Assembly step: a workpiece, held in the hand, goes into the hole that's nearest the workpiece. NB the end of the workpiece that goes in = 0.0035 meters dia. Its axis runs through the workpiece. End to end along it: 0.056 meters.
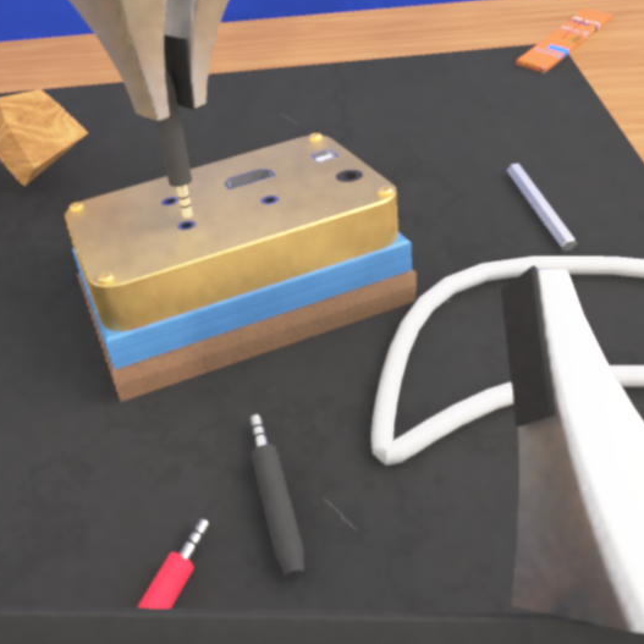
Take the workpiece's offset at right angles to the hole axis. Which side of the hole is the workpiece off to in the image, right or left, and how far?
Right, 1.1 mm
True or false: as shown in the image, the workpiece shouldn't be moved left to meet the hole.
False
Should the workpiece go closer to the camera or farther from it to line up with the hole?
Closer
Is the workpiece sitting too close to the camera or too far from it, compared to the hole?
Too far
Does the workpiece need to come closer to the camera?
Yes.
